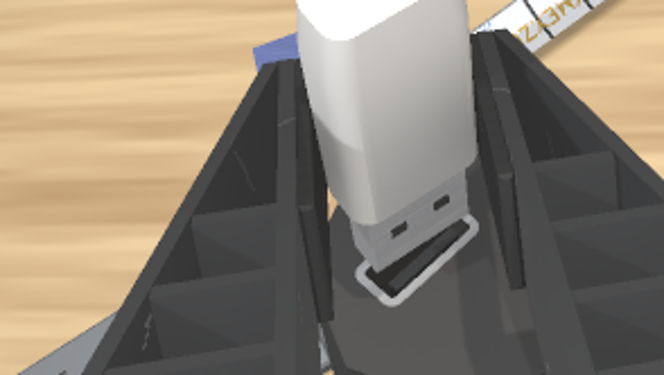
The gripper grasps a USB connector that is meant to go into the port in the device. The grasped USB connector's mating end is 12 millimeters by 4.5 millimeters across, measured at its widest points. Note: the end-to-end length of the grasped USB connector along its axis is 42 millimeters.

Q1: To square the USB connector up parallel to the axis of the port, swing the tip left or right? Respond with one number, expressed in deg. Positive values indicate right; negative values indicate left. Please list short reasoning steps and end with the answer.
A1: Tip at (412, 228)
30 mm back along its center line: (389, 64)
If it were straight, that would be at (389, 64)
The difference has a component of 0.0 px right
At about 10.9 px/mm, that's 0.0 / 10.9 = 0.0 mm
Its back end leans asin(0.0 / 30) = 0° that way
Final answer: 0
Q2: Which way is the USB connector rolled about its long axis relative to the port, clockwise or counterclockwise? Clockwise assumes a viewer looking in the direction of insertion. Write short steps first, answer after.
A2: Across its tip, its midline runs from (365, 259) to (457, 199)
Matched to the port, that would run from (371, 265) to (451, 193)
So it's rolled about 10° clockwise
Final answer: Clockwise
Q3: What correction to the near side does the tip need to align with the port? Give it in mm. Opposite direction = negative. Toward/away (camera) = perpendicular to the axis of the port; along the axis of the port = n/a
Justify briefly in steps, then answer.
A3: Tip at (412, 228), port at (417, 250)
Gap along the axis ≈ 7.9 mm
Pushed straight in, it lands at (417, 264)
Its miss has a component of 14.6 px to the near side
Scale that way ≈ 7.87 px/mm
Offset = 14.6 / 7.87 = 1.9 mm
Final answer: -1.9
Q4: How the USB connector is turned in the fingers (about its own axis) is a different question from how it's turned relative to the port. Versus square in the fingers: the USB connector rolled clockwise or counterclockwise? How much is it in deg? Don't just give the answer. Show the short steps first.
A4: Across its tip, its midline runs from (365, 259) to (457, 199)
Square in the fingers, that would run from (356, 237) to (467, 219)
So it's rolled about 27° counterclockwise
Final answer: 27° counterclockwise
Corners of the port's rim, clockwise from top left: (362, 273), (442, 202), (472, 227), (392, 300)
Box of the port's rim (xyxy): [362, 202, 472, 300]
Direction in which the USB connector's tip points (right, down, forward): [-0.02, 0.63, 0.77]
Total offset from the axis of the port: 1.9 mm
